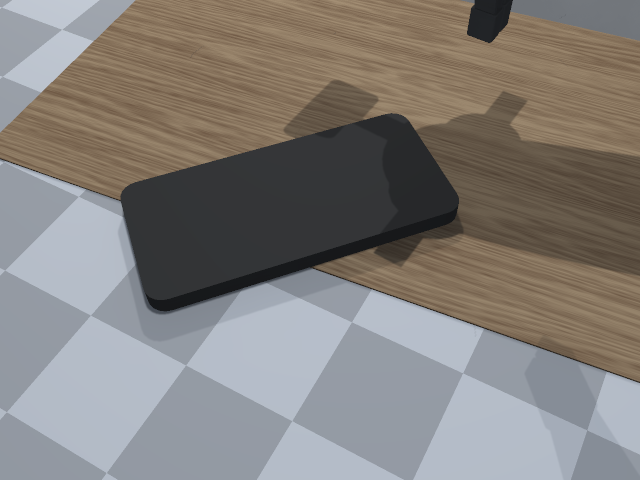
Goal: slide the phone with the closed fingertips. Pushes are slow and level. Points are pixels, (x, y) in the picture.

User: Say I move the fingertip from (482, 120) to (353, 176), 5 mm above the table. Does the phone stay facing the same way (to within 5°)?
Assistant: Yes
